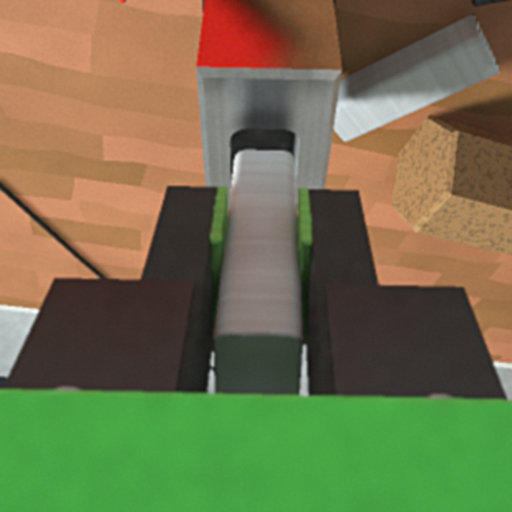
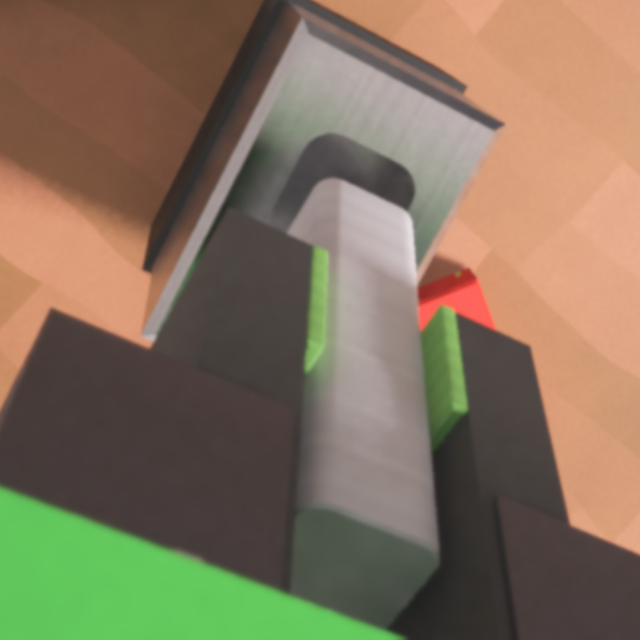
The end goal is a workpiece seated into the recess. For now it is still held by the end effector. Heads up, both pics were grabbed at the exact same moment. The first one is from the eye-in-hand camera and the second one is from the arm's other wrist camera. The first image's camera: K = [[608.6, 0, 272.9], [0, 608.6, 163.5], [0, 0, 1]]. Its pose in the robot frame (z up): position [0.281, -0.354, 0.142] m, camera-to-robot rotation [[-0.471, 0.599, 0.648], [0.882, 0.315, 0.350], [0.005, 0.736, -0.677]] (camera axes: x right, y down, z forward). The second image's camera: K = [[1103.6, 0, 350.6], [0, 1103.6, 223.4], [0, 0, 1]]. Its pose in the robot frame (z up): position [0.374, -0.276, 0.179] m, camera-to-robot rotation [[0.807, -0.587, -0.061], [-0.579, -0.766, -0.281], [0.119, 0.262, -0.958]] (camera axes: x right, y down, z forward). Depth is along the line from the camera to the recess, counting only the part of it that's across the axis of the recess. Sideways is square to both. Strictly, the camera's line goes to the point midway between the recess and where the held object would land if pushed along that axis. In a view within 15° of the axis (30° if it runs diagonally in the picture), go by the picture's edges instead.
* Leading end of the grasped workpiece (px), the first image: (264, 183)
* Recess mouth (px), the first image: (264, 159)
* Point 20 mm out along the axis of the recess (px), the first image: (263, 236)
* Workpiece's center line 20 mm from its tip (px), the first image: (262, 244)
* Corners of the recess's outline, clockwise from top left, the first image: (229, 128), (301, 129), (295, 188), (231, 187)
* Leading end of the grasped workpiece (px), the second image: (337, 247)
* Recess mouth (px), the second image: (336, 218)
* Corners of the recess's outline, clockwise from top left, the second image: (317, 122), (426, 176), (353, 310), (245, 260)
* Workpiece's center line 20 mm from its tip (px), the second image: (334, 357)
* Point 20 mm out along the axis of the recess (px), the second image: (357, 269)
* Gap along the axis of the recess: 7.9 mm
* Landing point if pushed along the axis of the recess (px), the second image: (330, 228)
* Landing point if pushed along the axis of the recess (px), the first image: (264, 155)
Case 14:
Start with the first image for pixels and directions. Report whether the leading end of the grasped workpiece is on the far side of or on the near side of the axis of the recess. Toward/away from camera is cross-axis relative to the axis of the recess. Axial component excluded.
Near side
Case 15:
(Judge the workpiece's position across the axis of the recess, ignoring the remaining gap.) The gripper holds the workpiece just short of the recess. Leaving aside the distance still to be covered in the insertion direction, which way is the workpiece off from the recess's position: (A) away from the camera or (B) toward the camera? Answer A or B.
B
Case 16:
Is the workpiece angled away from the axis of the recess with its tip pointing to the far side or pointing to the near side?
Far side
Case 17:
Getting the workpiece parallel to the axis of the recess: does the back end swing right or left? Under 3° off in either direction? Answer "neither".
neither
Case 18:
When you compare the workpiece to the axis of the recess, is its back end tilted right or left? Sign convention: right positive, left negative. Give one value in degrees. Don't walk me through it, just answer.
-1
